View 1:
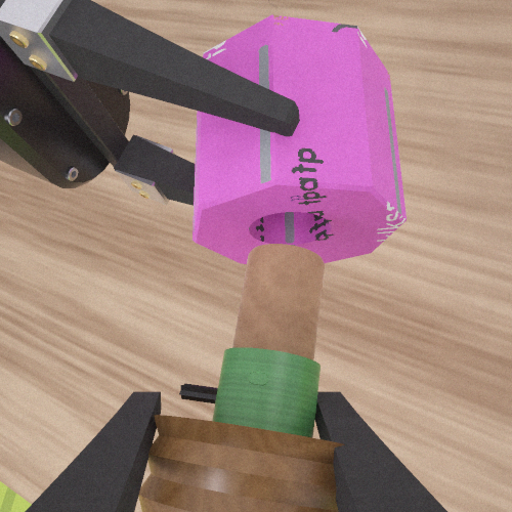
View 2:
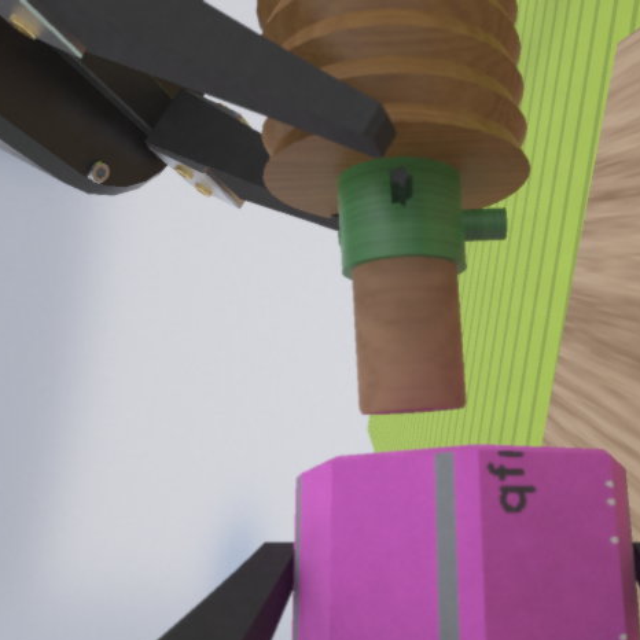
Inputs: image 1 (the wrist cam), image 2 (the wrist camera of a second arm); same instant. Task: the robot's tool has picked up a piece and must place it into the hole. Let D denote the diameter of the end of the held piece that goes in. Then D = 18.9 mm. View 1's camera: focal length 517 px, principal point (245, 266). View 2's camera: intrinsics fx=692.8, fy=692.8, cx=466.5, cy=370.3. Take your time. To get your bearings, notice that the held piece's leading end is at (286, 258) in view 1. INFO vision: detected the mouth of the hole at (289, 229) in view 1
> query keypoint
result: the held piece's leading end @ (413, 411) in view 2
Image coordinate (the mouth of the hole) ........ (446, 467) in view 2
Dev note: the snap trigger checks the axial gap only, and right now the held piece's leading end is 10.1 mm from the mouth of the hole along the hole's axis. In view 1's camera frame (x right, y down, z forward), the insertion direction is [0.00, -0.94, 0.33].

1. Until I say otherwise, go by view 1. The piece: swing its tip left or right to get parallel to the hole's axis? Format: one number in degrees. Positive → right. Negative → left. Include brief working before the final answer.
Tip at (286, 258)
50 mm back along its center line: (255, 475)
If it were straight, that would be at (293, 478)
The difference has a component of 37.4 px left
At about 4.7 px/mm, that's 37.4 / 4.7 = 8.0 mm
Its rear end leans asin(8.0 / 50) = 9° that way, so its tip points right
Final answer: -9

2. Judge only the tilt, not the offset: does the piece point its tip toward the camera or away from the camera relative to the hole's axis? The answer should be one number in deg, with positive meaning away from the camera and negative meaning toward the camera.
1

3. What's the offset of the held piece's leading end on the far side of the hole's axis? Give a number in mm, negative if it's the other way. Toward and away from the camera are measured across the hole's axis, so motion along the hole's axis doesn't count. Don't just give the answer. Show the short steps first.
View 1: tip at (286, 258), hole at (289, 229)
View 2: tip at (413, 411), hole at (446, 467)
Let g be the gap along the axis, d the offset away from view 1's camera, and s the offset to the right in view 1
s ≈ -1.1 mm
In view 1 it looks 7.0 mm out along the axis: 0.92 g + 0.4 d = 7.0
In view 2 it looks -5.6 mm across the axis (right is positive): 1.0 d + 0.1 s = -5.6
Solving: g = 10.0 mm, d = -5.5 mm
Final answer: -5.5

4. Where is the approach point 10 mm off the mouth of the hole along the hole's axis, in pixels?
(291, 265)

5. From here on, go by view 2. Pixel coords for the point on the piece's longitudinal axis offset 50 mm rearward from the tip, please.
(396, 137)

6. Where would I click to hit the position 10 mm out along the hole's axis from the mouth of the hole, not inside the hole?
(445, 411)

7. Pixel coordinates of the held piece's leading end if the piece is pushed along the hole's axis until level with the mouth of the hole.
(414, 468)

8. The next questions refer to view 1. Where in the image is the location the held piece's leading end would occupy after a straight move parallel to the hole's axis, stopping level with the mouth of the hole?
(285, 221)
